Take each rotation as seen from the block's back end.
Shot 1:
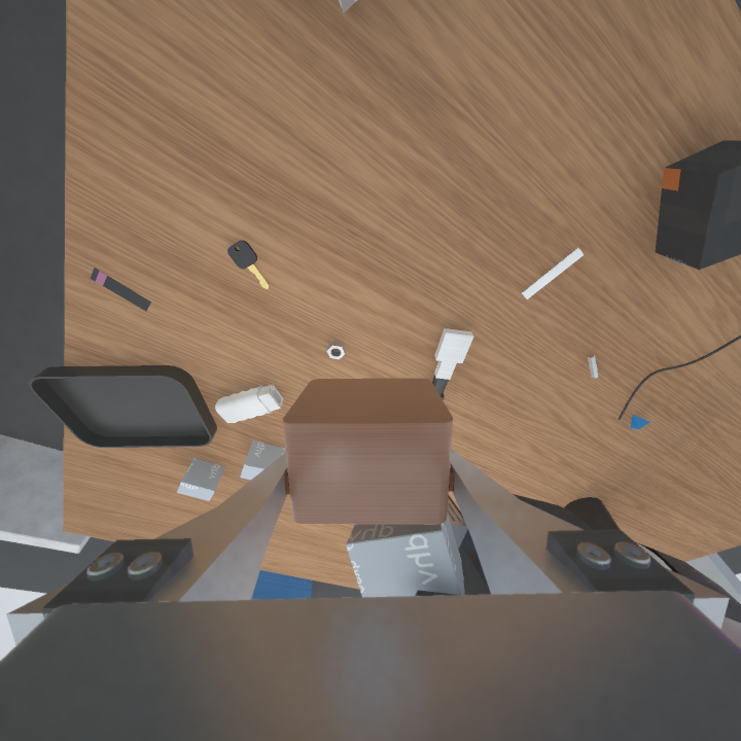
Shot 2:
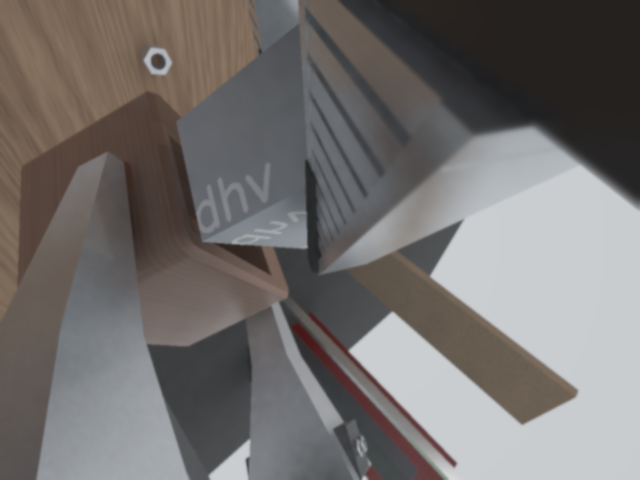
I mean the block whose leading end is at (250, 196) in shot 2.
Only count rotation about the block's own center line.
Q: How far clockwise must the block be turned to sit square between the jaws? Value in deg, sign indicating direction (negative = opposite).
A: +22
